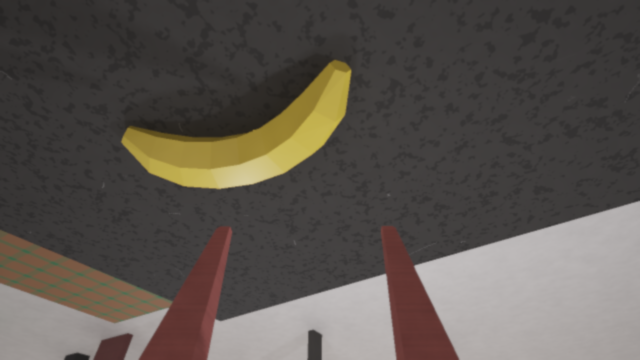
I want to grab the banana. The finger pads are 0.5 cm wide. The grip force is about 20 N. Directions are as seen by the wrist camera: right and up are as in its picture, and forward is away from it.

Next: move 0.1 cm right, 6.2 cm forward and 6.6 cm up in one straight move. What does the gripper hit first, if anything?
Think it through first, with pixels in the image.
Path of the gripper's tip: (305, 228) to (311, 110)
Height above the table: 7.7 cm to -1.3 cm
After 5.1 cm, a finger hits the banana at (249, 155).
Answer: The banana
